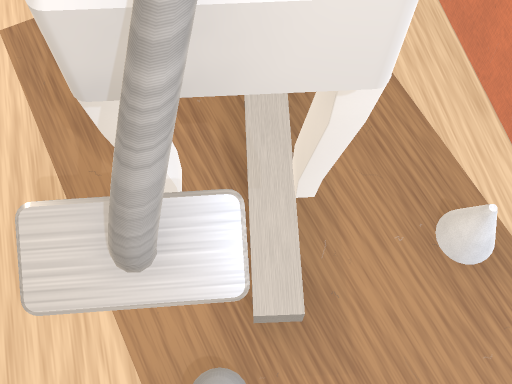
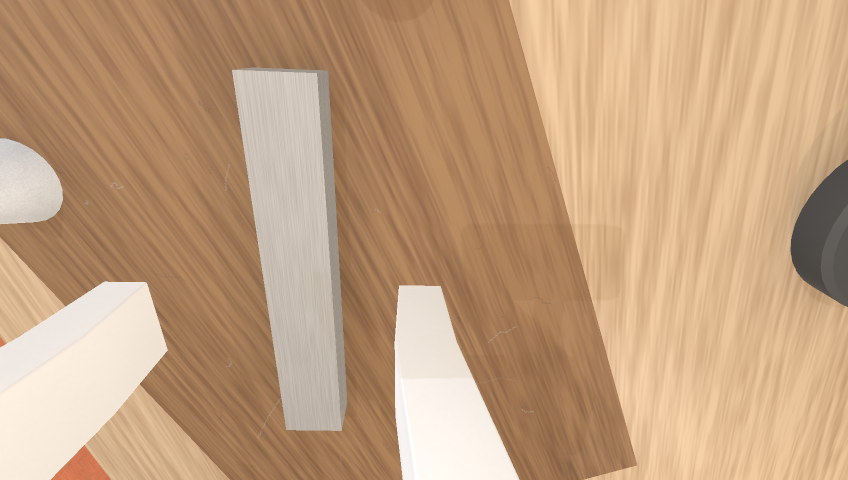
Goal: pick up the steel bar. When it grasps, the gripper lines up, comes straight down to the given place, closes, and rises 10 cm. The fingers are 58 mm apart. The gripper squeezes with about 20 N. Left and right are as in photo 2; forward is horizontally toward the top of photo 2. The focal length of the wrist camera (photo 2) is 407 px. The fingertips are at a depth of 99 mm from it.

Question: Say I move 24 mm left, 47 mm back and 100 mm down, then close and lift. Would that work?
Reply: Yes.

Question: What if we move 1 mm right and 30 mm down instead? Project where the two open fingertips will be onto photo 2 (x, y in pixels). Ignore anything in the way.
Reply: (218, 258) and (407, 261)

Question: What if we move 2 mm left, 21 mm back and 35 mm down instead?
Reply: (229, 306) and (400, 307)

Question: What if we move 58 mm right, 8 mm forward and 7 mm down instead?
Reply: (400, 273) and (629, 276)

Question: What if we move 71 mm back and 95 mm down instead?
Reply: (299, 320) and (409, 321)

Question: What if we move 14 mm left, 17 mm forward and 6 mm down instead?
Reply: (89, 244) and (338, 248)

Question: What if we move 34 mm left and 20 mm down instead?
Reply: (79, 276) and (285, 279)

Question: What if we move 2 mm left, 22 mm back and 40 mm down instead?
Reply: (236, 301) and (400, 303)
